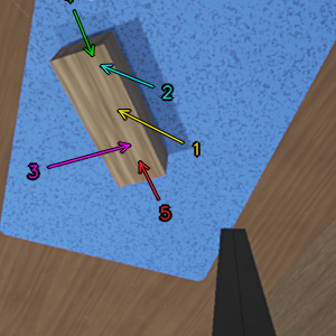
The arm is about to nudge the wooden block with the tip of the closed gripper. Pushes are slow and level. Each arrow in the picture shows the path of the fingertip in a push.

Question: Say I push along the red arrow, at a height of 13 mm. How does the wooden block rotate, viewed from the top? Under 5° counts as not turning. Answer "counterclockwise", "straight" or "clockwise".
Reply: straight

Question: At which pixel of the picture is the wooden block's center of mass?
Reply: (115, 113)

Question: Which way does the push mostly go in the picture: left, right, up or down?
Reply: up

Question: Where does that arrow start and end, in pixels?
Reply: From (158, 199) to (140, 162)
